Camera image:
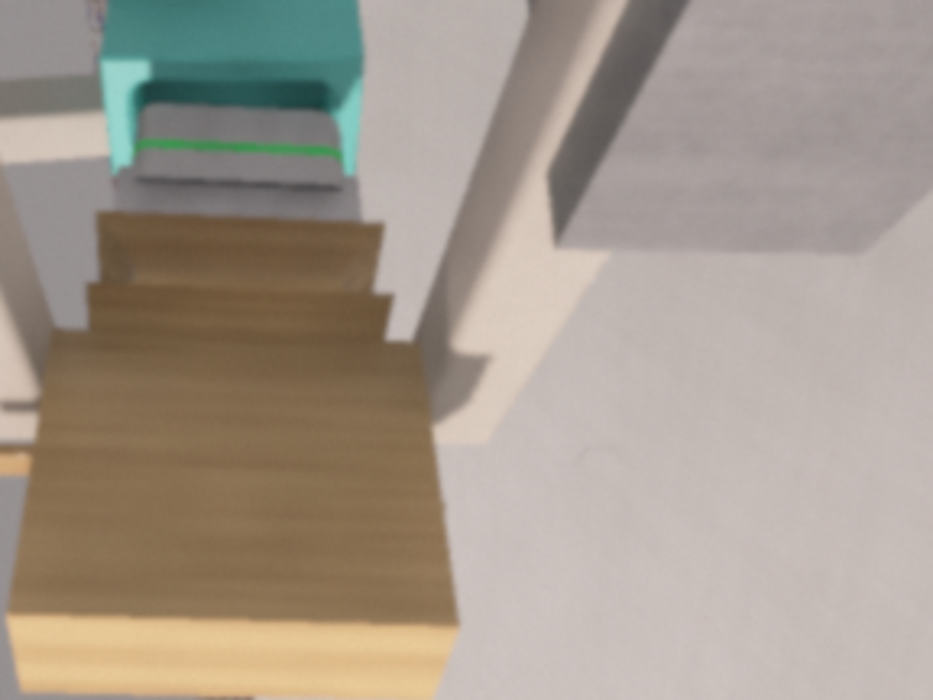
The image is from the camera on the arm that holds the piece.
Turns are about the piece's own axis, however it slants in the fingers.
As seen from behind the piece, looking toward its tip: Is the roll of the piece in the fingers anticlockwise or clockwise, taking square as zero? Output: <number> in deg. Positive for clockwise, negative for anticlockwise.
+2
